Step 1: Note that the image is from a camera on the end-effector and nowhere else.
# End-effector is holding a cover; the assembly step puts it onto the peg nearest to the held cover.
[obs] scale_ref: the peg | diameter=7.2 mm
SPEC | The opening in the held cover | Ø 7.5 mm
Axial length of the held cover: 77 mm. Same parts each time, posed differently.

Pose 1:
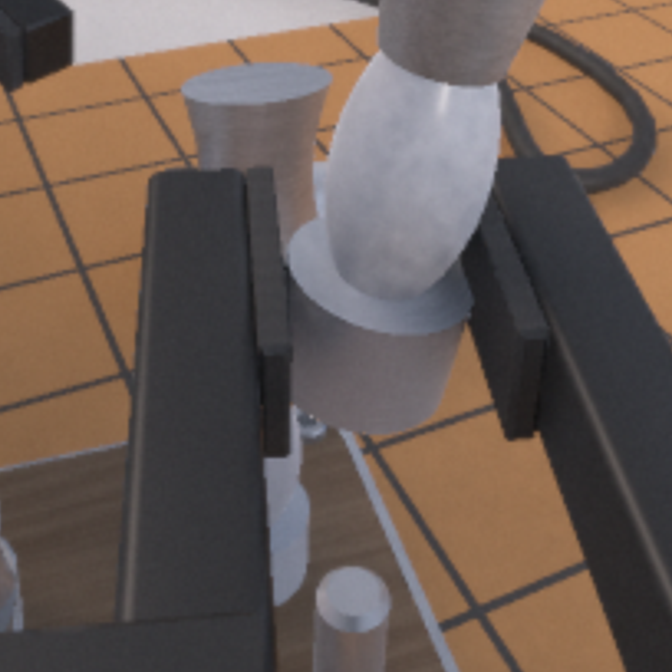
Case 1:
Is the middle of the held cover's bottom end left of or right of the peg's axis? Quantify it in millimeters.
Left, 1.3 mm
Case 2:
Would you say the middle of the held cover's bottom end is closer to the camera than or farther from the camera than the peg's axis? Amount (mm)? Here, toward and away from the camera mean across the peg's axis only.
Farther, 0.4 mm
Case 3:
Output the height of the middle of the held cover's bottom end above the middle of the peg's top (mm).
27.4 mm

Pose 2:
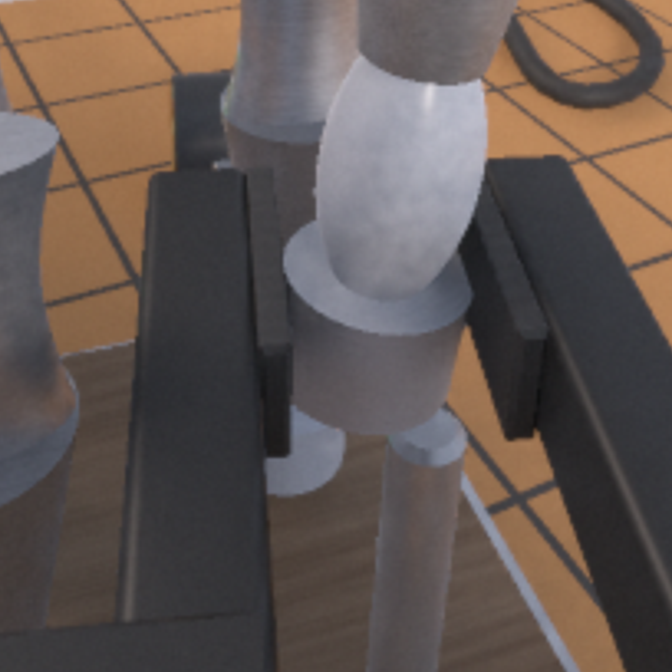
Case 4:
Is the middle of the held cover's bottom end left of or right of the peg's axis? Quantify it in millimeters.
Left, 6.6 mm
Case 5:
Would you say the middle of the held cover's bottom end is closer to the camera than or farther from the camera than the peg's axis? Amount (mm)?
Closer, 1.2 mm
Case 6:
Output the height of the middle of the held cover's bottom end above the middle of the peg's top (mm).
7.0 mm

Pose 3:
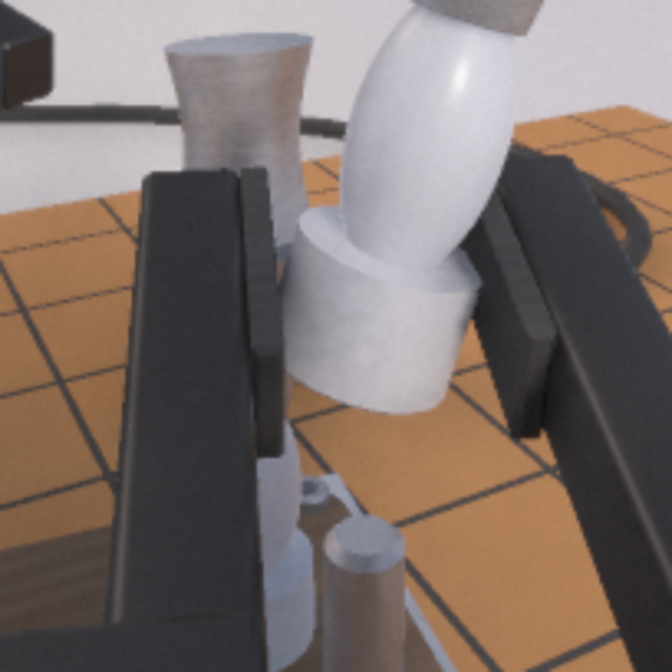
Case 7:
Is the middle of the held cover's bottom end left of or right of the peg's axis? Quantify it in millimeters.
Left, 1.0 mm
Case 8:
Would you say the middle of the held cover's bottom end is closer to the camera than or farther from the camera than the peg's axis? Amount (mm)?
Closer, 0.9 mm
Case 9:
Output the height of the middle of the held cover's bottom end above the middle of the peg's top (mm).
17.2 mm

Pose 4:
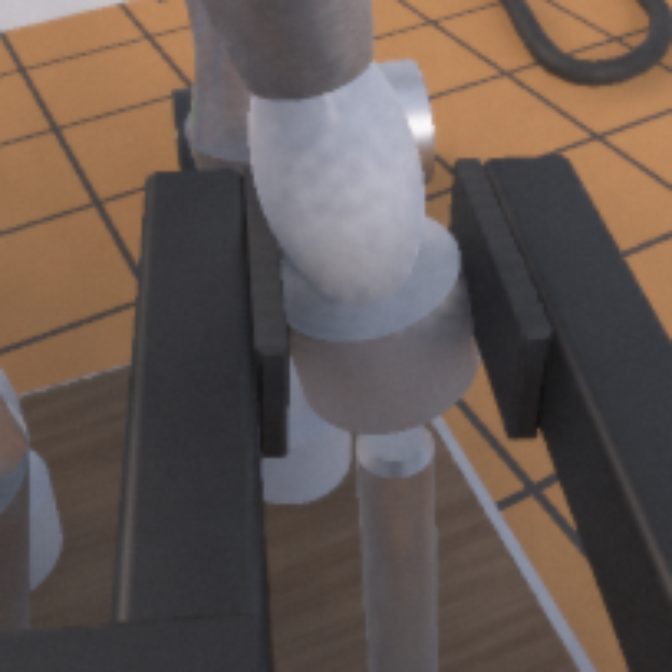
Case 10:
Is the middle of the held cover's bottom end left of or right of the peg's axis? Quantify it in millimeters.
Left, 0.1 mm
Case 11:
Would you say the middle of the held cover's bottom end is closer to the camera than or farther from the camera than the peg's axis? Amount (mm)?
0.0 mm
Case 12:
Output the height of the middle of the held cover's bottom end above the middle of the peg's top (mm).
8.9 mm

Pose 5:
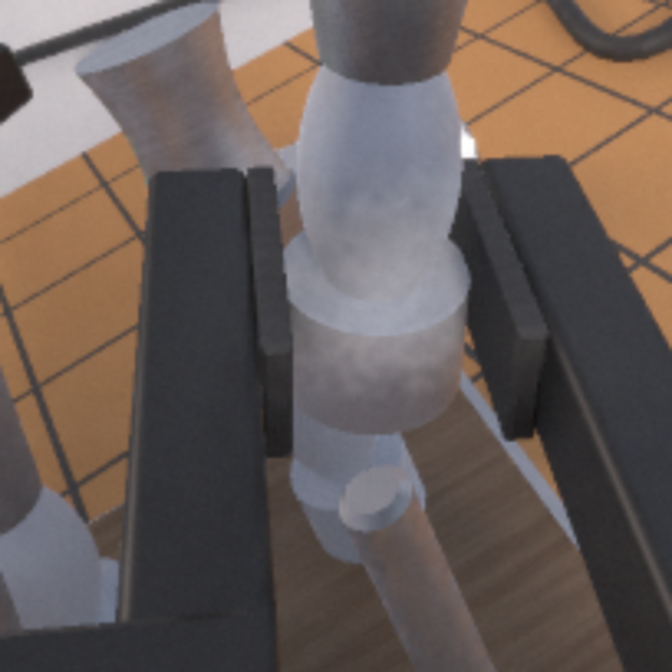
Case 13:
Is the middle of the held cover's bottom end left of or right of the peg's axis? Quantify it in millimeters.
Right, 4.3 mm
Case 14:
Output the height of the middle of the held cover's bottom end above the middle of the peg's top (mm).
13.4 mm

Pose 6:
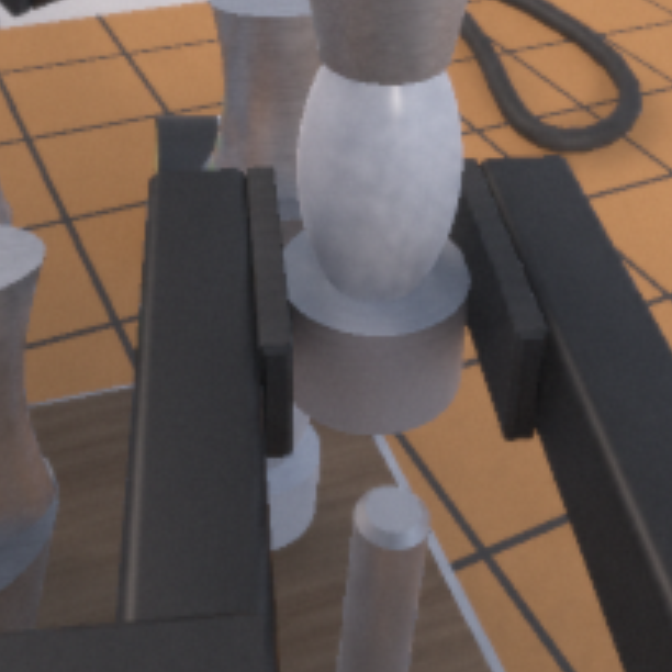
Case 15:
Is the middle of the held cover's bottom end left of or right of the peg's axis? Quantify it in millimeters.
Left, 3.7 mm
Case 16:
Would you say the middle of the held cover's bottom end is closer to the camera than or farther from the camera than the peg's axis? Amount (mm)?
Closer, 0.6 mm
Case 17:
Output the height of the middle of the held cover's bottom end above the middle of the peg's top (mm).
17.1 mm

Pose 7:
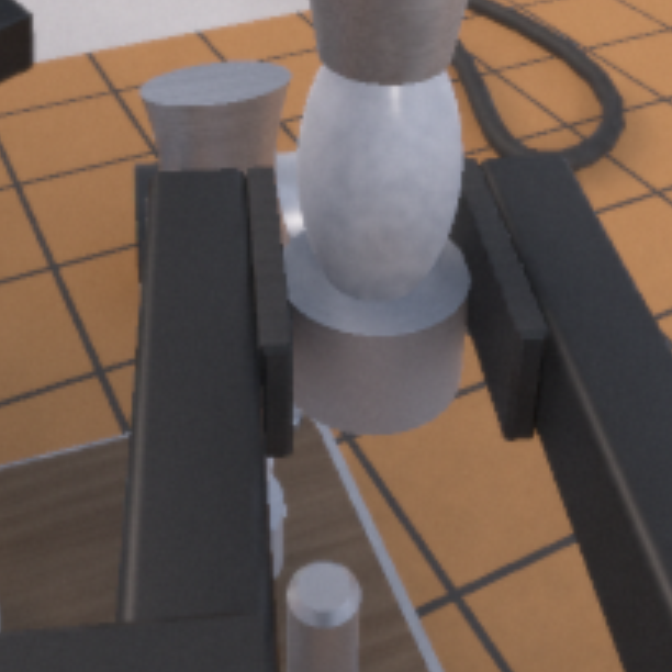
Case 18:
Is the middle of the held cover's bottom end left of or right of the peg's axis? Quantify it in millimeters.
Right, 3.4 mm
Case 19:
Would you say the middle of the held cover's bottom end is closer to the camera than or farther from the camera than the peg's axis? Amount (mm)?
Farther, 0.5 mm
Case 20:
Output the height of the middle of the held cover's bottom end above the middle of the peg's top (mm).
27.5 mm

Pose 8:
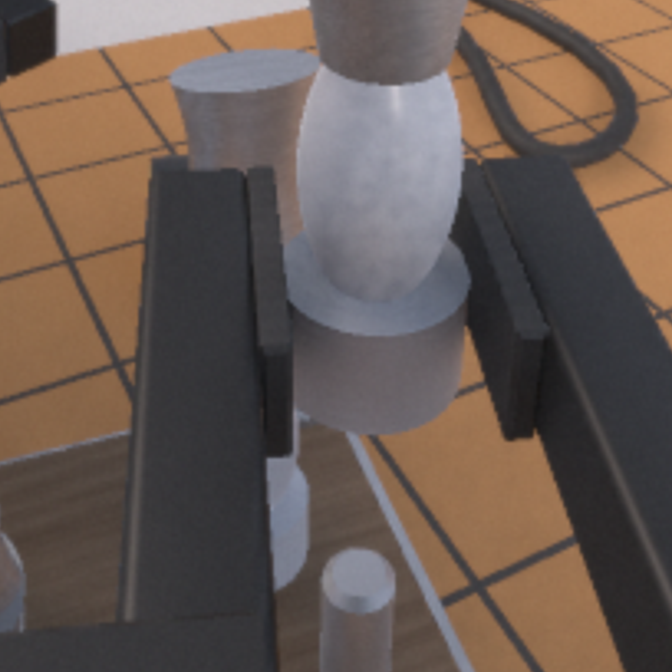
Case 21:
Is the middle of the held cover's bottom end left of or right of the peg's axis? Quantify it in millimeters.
0.0 mm
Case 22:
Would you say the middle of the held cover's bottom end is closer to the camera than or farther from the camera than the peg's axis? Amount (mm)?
0.0 mm
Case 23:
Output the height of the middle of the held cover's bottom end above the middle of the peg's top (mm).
26.0 mm
